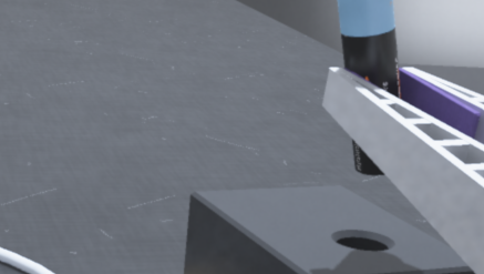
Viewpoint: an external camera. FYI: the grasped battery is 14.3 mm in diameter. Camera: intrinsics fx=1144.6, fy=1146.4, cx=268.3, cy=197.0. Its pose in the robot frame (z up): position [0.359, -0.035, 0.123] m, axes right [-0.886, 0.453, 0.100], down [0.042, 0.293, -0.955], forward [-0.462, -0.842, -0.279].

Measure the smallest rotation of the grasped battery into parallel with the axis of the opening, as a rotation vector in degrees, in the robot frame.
[0, -14, 0]

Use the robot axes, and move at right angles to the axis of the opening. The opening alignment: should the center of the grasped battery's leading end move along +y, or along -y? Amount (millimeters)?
-y, 4 mm

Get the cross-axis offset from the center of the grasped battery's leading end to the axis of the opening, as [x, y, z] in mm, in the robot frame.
[0.0, -4.1, 0.0]

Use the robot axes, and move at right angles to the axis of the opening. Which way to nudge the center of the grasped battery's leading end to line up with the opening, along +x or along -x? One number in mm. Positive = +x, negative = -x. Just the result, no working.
0

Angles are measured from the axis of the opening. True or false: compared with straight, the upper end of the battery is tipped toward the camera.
True

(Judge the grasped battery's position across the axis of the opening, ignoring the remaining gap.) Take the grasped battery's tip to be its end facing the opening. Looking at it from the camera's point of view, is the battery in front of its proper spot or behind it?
front

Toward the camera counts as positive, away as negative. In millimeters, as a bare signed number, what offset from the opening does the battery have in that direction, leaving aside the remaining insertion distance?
3

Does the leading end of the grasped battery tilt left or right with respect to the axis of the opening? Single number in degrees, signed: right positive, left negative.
12.0

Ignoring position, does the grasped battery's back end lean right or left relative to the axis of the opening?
Left

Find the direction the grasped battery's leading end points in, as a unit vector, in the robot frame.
[-0.25, 0.00, -0.97]

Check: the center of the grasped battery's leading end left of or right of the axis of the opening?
Right

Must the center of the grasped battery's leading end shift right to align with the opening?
No

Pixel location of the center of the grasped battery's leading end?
(380, 166)

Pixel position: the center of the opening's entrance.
(363, 240)

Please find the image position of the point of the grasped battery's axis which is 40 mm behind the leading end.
(367, 24)

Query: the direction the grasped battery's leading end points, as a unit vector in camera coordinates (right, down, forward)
[0.13, 0.92, 0.38]

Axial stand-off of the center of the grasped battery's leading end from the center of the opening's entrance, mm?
23 mm

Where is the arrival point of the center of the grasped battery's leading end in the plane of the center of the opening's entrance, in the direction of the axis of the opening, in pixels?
(370, 244)

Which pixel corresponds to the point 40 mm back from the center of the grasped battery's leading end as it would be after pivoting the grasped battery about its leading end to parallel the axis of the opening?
(400, 21)
